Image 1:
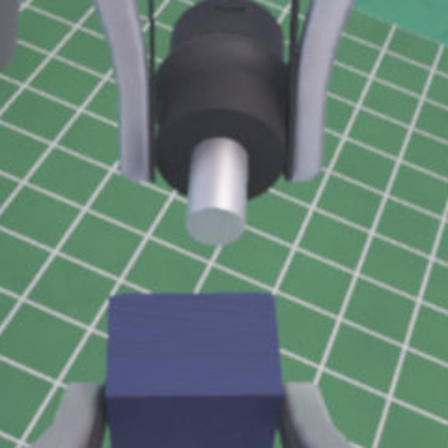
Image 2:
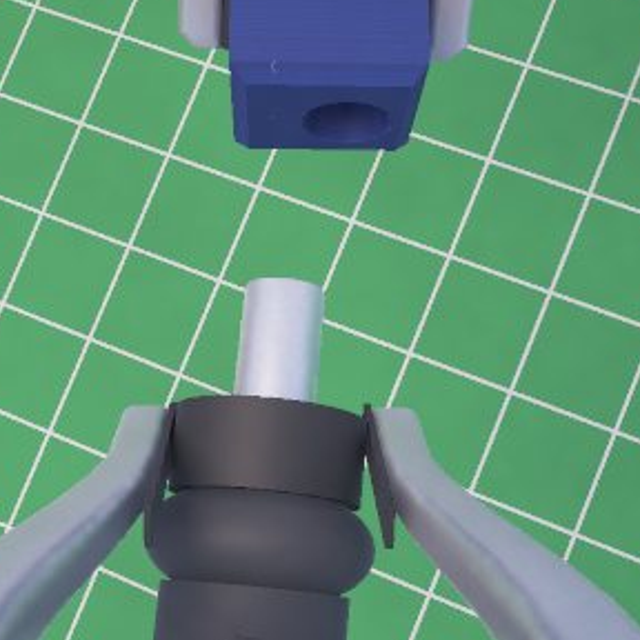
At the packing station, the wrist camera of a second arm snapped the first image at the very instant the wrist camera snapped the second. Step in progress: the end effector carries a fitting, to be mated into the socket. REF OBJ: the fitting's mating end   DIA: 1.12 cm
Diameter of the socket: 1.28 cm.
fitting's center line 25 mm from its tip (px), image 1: (221, 134)
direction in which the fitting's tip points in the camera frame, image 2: [0.09, -0.98, 0.20]
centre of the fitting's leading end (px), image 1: (214, 226)
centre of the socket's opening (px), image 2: (346, 123)
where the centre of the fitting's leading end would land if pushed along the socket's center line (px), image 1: (220, 334)
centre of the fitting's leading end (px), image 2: (285, 289)
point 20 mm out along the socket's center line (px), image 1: (169, 244)
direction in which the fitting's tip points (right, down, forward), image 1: [-0.07, 0.82, -0.57]

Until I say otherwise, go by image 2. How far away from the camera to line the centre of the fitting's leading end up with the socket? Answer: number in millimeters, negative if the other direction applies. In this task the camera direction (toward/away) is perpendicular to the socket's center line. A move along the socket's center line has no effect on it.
-0.2
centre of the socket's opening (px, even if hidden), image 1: (171, 333)
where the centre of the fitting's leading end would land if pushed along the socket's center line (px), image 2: (286, 123)
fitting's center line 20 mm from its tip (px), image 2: (271, 430)
